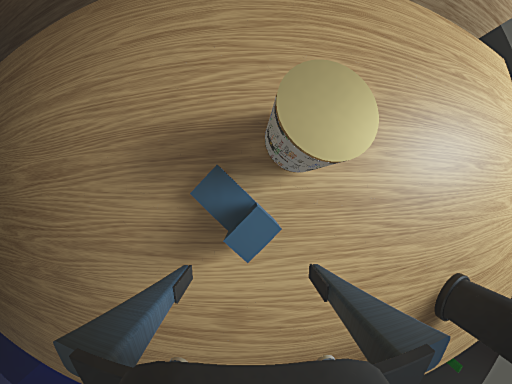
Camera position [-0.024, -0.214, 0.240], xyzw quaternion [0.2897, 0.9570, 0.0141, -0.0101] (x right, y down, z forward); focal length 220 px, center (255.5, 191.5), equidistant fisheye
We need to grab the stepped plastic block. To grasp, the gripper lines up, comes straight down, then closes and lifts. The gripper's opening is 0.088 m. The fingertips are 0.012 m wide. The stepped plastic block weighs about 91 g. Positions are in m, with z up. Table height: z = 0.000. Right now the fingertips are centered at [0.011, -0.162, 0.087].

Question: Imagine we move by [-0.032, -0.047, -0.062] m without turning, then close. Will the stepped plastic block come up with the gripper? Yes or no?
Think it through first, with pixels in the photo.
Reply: Open fingertips: [206, 194] and [294, 193]
Their height above the table: 0.025 m
Way in: clear.
Between the pads: nothing. They close 0.003 m to the side of it.
Answer: No

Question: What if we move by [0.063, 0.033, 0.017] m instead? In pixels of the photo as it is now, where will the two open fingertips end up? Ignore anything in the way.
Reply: [157, 342] and [264, 349]

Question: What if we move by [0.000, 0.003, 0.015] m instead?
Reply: [190, 282] and [316, 281]

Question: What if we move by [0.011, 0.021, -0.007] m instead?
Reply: [199, 295] and [307, 293]

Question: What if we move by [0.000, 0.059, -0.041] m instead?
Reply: [239, 302] and [325, 297]
